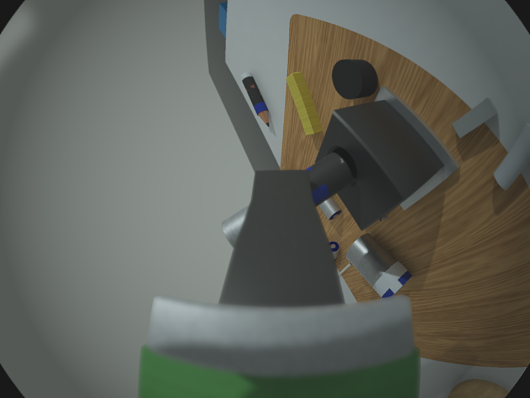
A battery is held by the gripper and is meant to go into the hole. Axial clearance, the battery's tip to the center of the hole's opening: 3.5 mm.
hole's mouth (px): [341, 167]
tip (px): [341, 168]
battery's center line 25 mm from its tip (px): [301, 194]
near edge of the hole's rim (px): [352, 162]
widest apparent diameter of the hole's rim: 39 px
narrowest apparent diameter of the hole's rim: 23 px
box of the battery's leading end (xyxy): [330, 152, 353, 183]
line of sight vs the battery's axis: 68 degrees
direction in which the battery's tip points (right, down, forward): [0.85, -0.53, -0.03]
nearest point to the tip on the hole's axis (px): [336, 169]
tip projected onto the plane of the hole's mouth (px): [346, 166]
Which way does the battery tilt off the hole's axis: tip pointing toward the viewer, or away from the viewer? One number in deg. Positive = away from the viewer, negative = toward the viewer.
-14
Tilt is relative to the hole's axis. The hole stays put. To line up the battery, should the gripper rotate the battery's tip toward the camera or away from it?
Rotate the tip 14° away from the camera.
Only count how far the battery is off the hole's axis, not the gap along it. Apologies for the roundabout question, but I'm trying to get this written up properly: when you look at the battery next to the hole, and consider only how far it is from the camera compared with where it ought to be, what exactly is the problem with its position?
It's too close to the camera
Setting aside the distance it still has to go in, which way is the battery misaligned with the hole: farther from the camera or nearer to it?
Nearer
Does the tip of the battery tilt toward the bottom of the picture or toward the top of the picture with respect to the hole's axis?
up
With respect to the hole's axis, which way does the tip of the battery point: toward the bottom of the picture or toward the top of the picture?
up
